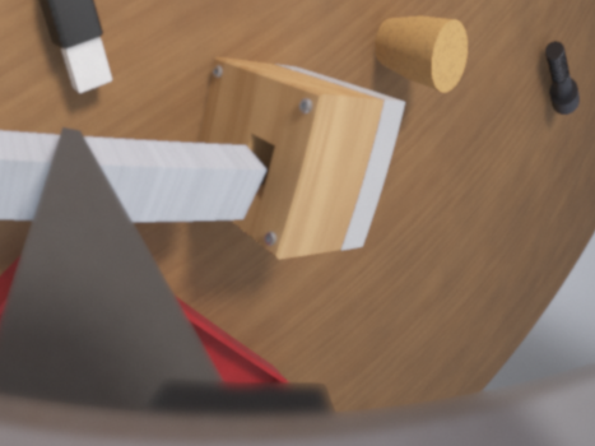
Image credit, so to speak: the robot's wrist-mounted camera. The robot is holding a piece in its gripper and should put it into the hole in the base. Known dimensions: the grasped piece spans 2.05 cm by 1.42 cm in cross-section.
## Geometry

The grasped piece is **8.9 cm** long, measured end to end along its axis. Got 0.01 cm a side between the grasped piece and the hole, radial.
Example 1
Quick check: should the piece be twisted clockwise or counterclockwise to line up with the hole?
counterclockwise
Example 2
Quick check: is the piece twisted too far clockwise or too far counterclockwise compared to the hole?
clockwise
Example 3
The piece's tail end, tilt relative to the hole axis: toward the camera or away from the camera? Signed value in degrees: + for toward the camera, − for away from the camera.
-2
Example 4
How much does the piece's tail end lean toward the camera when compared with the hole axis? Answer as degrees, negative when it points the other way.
-2
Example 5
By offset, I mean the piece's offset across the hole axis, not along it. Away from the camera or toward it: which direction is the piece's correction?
Away from the camera.
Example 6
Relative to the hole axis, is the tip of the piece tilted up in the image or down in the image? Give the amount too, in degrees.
Down, 1°
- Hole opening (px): (256, 166)
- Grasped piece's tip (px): (244, 182)
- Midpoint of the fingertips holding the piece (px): (59, 174)
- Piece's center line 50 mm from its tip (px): (107, 180)
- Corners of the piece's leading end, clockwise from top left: (245, 145), (266, 169), (242, 219), (225, 193)
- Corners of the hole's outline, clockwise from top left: (251, 133), (275, 145), (261, 200), (238, 185)
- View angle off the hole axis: 51°
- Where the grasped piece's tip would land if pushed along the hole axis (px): (270, 181)
